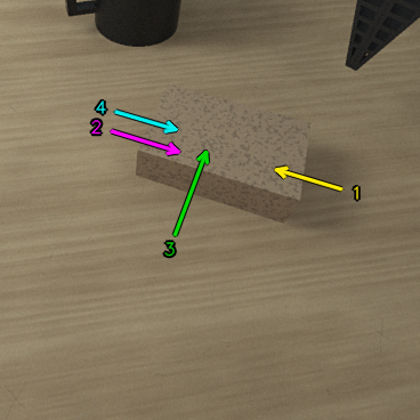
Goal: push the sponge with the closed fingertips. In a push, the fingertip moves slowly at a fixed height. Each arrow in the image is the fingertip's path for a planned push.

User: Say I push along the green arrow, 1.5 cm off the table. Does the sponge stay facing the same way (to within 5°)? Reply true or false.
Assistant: false
